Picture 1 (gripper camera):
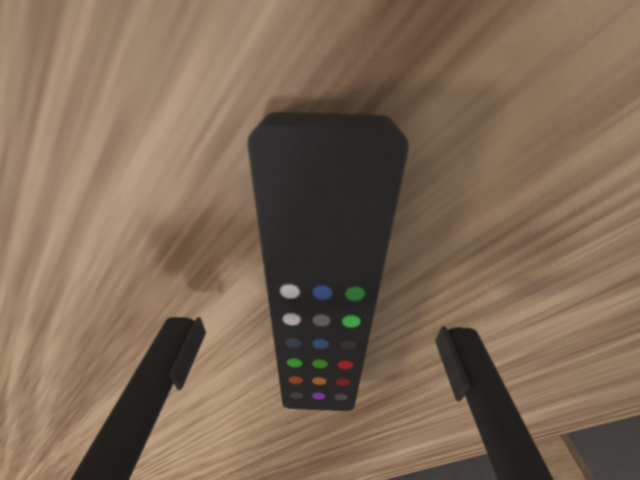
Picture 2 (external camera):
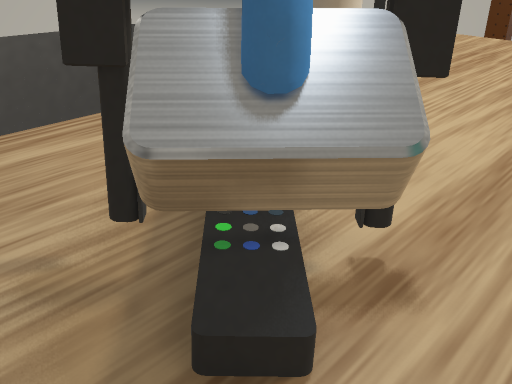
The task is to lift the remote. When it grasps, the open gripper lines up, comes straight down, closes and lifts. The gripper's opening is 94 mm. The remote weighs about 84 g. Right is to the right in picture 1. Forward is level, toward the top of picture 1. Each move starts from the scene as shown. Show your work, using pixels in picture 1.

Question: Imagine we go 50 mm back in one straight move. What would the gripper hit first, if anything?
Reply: Path of the gripper's tip: (320, 328) to (320, 389)
Height above the table: 19 mm to 19 mm
Nothing is in the way.
Answer: Nothing

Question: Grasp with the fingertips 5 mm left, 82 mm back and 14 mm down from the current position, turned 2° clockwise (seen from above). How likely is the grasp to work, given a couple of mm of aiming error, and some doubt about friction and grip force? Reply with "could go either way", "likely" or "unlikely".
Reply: Open fingertips: (237, 386) and (388, 395)
Their height above the table: 5 mm
Way in: clear.
The fingers overlap it by 12 mm from their tips.
They meet a corner or a slope.
That's too steep for friction to hold.
Answer: unlikely

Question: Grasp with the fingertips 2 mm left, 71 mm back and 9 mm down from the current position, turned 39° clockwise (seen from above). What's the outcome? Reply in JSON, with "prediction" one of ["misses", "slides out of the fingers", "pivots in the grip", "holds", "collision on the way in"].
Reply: Open fingertips: (248, 361) and (373, 416)
Their height above the table: 10 mm
Way in: clear.
The fingers overlap it by 7 mm from their tips.
They meet a corner or a slope.
That's too steep for friction to hold.
Answer: {"prediction": "slides out of the fingers"}

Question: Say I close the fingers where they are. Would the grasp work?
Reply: Open fingertips: (204, 324) and (437, 333)
Their height above the table: 19 mm
Way in: clear.
Between the pads: nothing. They close 2 mm short of it.
Answer: No.
